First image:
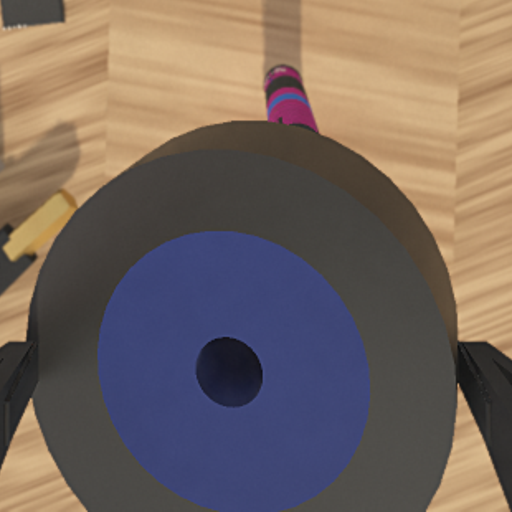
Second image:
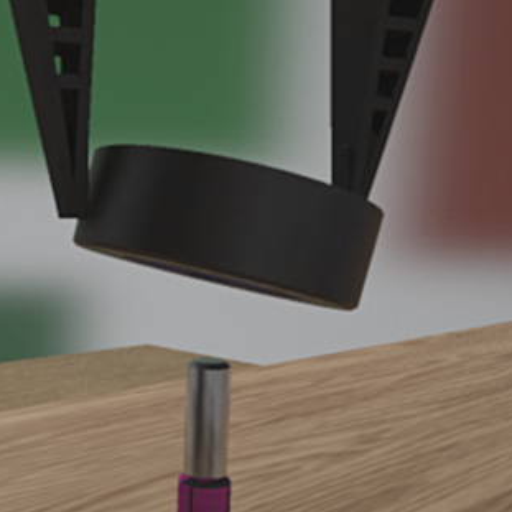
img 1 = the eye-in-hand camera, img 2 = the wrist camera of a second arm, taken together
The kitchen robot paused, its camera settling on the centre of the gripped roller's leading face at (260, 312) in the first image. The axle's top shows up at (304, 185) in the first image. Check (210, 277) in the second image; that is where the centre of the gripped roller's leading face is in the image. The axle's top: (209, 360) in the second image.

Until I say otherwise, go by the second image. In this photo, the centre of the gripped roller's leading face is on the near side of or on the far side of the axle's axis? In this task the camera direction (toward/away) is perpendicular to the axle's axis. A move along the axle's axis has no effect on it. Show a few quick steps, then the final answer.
The second image: leading end at (210, 277), axle at (209, 360)
The first image: leading end at (260, 312), axle at (304, 185)
Let g be the gap along the axis, d the offset away from the second image's camera, and s the offset to the right in the second image
s ≈ -0.6 mm
In the second image it looks 16.1 mm out along the axis: 0.98 g + 0.18 d = 16.1
In the first image it looks 16.0 mm out along the axis: 0.29 g + 0.73 d - 0.62 s = 16.0
Solving: g = 13.5 mm, d = 16.1 mm
Answer: Far side
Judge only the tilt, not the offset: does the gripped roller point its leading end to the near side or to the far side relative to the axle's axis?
Near side
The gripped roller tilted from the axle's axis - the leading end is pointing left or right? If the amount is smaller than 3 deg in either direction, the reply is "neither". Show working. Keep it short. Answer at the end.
Leading end at (210, 277)
10 mm back along its center line: (223, 227)
If it were straight, that would be at (212, 226)
The difference has a component of 11.0 px right
At about 5.25 px/mm, that's 11.0 / 5.25 = 2.1 mm
Its rear end leans asin(2.1 / 10) = 12° that way, so its leading end points left
Answer: Left
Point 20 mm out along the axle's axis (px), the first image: (313, 228)
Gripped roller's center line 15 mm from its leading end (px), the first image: (234, 360)
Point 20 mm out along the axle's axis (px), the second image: (214, 246)
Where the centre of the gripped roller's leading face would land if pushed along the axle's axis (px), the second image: (207, 345)
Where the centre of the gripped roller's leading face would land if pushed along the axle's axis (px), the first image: (259, 275)
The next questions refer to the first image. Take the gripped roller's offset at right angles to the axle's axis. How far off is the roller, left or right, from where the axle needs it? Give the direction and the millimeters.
8.7 mm left
